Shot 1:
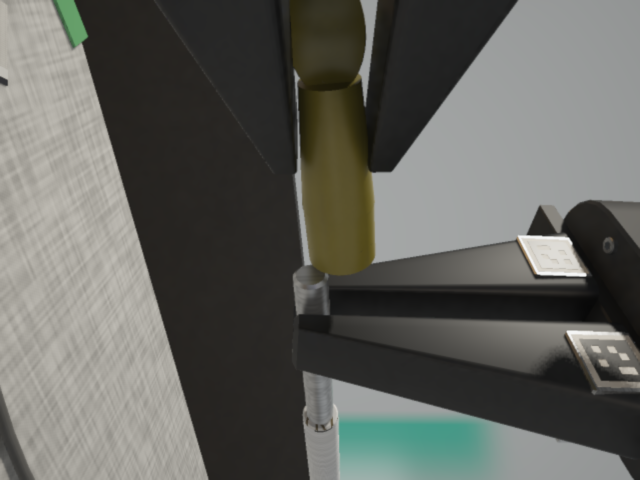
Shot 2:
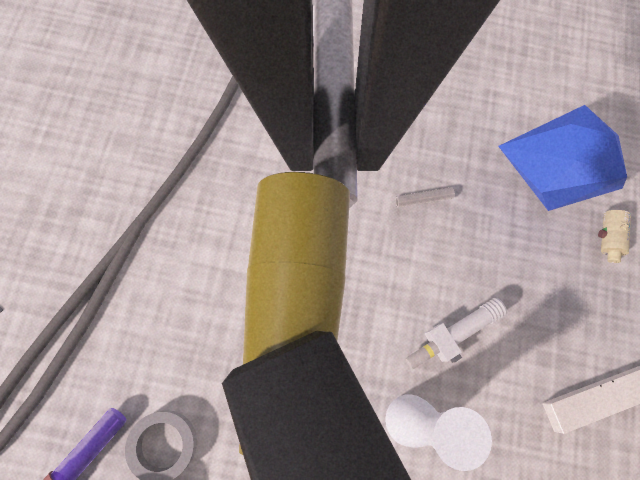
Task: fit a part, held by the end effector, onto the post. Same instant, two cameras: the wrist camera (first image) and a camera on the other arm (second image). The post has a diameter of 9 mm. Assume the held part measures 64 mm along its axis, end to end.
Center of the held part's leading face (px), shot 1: (342, 254)
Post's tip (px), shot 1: (310, 274)
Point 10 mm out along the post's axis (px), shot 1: (308, 244)
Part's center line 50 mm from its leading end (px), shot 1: (327, 56)
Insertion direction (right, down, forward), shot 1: [0.04, 0.76, 0.65]
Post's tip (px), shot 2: (335, 203)
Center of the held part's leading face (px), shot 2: (303, 190)
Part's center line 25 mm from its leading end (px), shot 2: (291, 326)
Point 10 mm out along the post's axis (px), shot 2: (336, 251)
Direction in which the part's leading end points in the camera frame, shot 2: [0.07, -0.96, 0.28]
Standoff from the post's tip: 0.0008 m
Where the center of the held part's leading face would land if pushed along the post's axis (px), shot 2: (303, 186)
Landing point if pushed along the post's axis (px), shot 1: (342, 256)
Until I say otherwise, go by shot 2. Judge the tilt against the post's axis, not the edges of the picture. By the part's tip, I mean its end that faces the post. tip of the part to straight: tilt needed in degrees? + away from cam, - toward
+3°
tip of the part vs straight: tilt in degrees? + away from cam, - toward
-3°
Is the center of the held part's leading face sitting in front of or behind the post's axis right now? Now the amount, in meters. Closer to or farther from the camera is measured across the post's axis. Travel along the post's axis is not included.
In front, 0.0083 m
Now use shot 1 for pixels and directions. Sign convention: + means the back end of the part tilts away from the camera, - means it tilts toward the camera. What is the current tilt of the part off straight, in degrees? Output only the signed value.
+4
